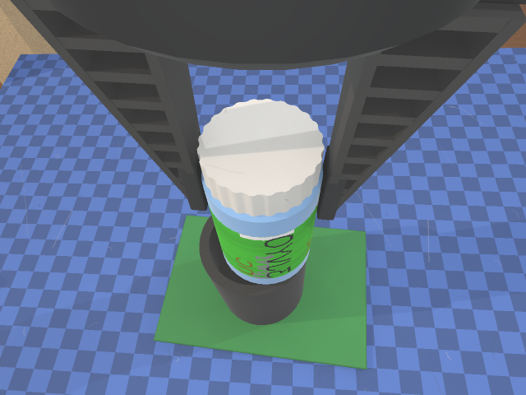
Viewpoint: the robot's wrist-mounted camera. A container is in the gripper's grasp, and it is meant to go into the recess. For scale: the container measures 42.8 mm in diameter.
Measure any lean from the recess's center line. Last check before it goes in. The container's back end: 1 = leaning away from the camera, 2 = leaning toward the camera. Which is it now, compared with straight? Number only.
1
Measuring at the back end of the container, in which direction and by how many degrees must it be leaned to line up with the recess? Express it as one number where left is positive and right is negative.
+2.3°
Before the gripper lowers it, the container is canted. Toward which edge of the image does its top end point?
Right
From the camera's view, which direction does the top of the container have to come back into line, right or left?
Left
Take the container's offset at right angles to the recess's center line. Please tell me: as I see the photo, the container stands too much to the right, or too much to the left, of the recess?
Too much to the right
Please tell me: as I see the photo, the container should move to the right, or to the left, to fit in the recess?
To the left
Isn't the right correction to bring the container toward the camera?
No
